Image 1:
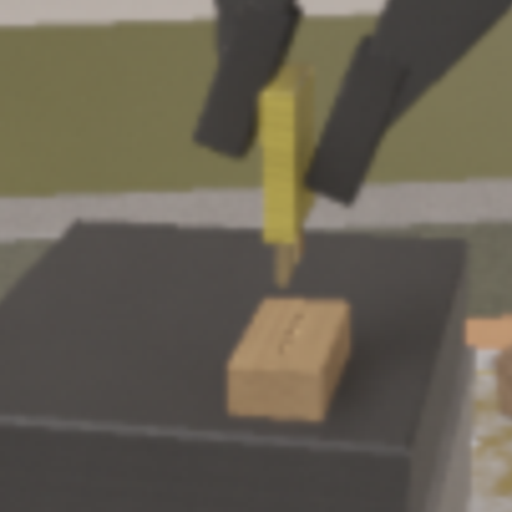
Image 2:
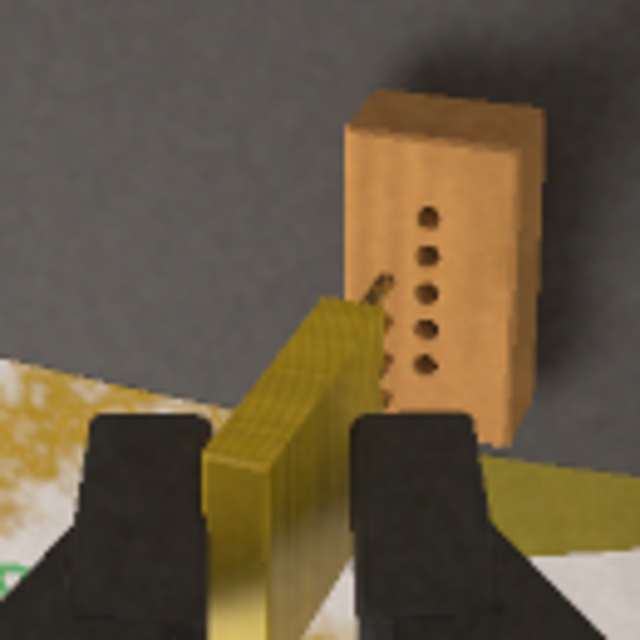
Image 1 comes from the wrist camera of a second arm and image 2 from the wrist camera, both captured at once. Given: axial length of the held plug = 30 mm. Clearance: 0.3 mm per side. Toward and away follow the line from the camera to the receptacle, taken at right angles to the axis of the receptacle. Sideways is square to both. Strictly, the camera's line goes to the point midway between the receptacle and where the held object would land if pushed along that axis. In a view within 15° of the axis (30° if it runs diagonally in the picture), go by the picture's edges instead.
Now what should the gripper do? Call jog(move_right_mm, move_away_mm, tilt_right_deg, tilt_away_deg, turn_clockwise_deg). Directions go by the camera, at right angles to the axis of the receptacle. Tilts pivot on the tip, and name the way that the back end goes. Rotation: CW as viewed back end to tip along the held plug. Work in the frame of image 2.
jog(0.0, -0.2, 0, 0, 0)
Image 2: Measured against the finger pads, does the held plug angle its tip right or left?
Right
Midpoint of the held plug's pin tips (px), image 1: [290, 269]
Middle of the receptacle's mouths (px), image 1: [291, 331]
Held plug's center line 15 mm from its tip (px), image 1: [290, 174]
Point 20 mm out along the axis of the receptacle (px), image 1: [291, 209]
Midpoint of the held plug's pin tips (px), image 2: [384, 358]
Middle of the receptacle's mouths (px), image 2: [427, 293]
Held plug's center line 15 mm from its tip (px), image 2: [316, 460]
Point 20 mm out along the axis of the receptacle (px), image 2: [343, 419]
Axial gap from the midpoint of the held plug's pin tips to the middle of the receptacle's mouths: 10 mm
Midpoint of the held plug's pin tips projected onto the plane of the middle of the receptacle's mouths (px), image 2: [426, 295]
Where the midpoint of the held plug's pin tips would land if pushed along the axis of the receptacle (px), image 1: [291, 332]
